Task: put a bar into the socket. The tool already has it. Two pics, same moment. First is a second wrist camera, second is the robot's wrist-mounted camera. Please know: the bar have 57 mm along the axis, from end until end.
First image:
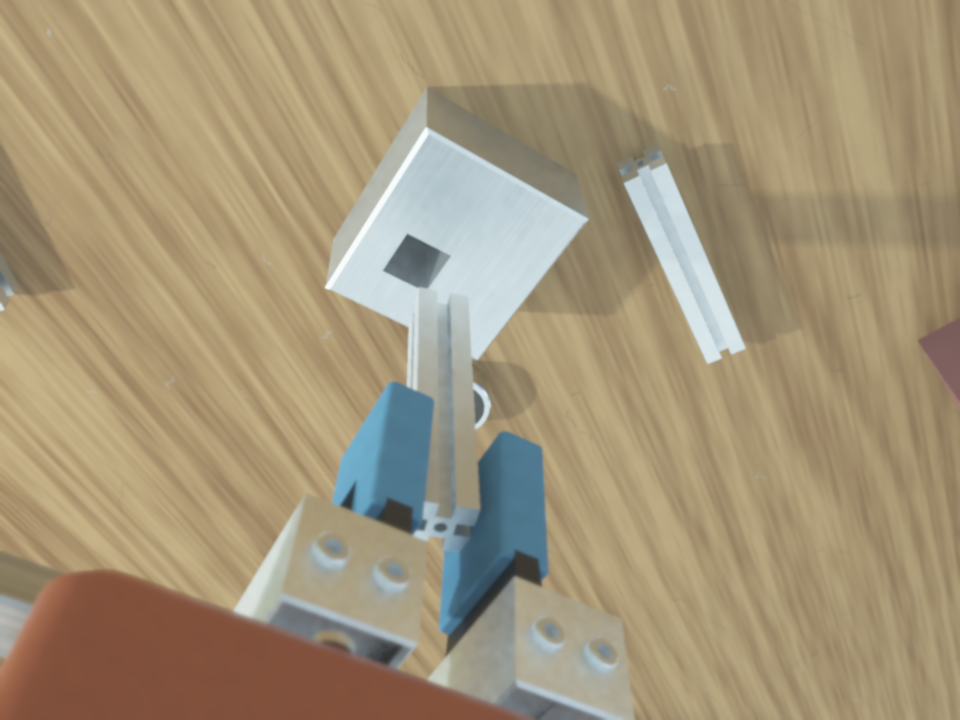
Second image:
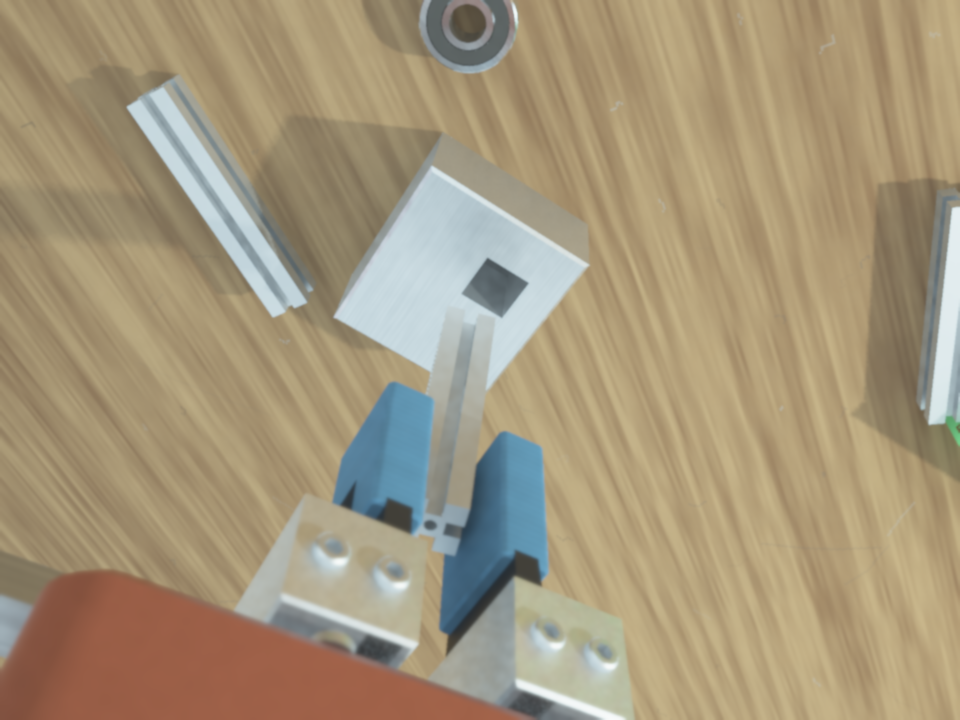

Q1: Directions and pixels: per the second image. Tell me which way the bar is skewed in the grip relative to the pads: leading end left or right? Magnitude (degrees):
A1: 4° right
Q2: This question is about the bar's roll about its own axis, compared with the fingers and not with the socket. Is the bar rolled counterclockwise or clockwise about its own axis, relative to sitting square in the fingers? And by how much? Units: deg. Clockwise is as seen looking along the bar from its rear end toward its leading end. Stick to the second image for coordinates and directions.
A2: 15° counterclockwise
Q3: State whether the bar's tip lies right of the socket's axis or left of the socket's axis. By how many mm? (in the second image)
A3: 5 mm left
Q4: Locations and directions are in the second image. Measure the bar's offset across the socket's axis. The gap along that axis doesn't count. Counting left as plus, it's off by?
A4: 5 mm
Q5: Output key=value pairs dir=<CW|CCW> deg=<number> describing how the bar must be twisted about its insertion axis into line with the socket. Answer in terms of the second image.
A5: dir=CW deg=18
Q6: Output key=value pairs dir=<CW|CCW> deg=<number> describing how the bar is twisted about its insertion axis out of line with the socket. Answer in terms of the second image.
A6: dir=CCW deg=18
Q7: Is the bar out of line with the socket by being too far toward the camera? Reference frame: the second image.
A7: No
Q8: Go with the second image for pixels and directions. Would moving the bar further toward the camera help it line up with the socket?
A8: Yes
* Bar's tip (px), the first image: (438,312)
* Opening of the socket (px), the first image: (416,263)
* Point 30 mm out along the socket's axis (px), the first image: (414,346)
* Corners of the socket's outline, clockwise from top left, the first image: (407,233), (451,256), (425,292), (382,270)
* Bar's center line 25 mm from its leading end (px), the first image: (439,391)
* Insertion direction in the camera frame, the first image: [-0.04, -0.61, 0.79]
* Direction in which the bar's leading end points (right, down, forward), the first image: [-0.04, -0.61, 0.79]
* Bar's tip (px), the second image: (466,332)
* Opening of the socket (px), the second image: (494,288)
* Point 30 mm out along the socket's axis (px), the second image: (484,361)
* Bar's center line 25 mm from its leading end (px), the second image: (452,402)
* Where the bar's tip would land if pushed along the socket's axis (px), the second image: (474,288)
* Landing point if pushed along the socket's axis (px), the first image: (437,262)
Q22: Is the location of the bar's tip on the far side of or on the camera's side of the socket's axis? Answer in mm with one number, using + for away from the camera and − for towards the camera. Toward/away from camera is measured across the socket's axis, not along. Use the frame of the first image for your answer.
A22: 0
